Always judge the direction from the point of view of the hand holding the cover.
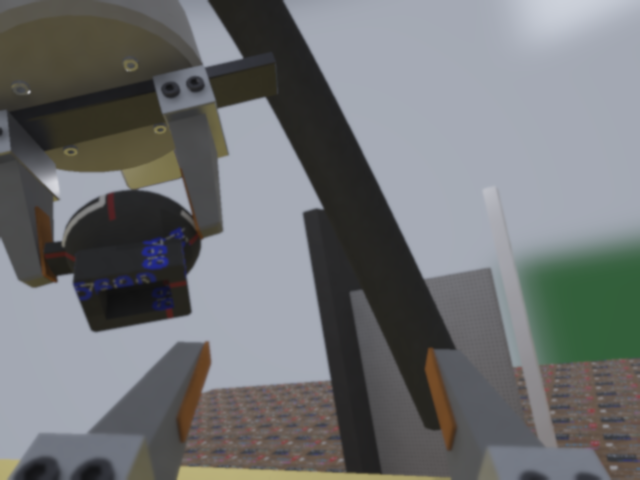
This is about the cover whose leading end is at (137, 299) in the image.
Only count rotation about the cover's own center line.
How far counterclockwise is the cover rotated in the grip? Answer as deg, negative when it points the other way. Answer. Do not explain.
11

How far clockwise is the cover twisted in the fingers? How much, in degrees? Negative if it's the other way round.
-11
